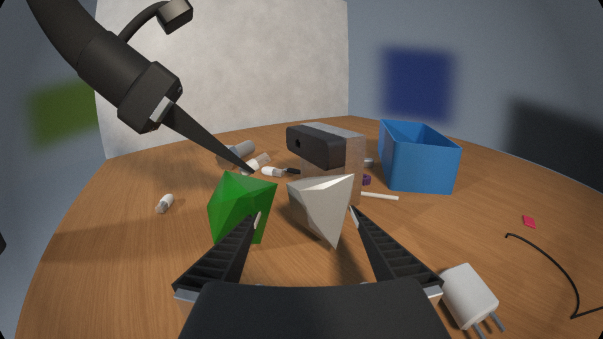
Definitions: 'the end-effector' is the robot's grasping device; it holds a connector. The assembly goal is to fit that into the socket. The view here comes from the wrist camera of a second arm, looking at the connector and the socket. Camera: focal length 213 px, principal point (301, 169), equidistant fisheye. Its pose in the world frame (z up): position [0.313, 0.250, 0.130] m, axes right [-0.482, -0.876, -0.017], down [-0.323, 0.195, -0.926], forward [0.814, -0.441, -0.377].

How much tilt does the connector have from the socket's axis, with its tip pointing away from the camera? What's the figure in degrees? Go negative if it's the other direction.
0

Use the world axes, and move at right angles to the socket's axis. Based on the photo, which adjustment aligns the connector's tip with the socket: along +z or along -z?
+z

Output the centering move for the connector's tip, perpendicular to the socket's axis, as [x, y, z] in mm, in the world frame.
[0.2, 0.0, 8.6]

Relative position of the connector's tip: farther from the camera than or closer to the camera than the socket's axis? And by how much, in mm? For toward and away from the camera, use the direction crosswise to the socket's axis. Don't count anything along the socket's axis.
Unclear from this view: somewhere between 1.0 mm closer and 11.0 mm farther. I'd look again from closer, or from another side.

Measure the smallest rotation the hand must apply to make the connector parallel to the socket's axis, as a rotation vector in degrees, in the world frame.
[18, 0, -6]

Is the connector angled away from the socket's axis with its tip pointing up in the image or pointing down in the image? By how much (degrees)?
up, 19 degrees

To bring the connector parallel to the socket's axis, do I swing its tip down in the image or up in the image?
down

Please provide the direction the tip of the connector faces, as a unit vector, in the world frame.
[0.11, -0.95, 0.31]

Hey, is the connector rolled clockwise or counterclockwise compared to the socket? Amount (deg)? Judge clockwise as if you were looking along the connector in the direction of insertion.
Unclear from this view: probably between 21 degrees clockwise and 23 degrees counterclockwise. A closer look or another angle would help.

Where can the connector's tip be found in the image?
(267, 156)

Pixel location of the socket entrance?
(297, 144)

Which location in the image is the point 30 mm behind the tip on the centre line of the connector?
(244, 170)

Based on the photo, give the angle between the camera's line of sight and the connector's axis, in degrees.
73 degrees

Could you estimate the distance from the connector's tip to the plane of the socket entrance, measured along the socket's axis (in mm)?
37.3 mm

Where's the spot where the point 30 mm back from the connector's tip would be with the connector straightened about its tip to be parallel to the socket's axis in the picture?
(241, 161)
